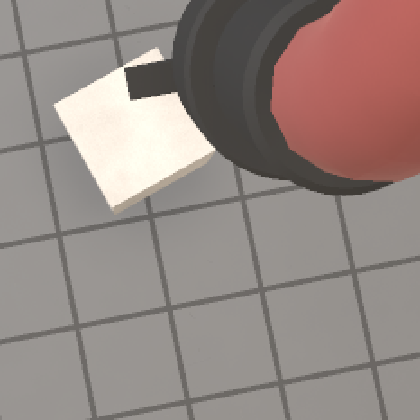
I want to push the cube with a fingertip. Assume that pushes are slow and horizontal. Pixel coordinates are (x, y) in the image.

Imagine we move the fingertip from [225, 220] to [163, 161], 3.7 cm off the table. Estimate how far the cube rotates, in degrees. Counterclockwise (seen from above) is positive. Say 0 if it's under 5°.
0
